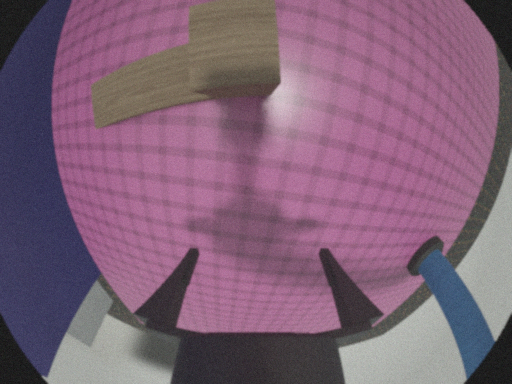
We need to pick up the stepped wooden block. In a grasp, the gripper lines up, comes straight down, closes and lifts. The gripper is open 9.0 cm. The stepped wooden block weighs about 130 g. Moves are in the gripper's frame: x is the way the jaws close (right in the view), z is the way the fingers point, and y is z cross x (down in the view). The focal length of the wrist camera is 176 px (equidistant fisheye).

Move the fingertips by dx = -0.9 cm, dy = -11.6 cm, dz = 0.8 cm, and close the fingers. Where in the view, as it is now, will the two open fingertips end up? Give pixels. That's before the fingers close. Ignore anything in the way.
(164, 82) and (323, 75)

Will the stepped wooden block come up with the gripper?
Yes.
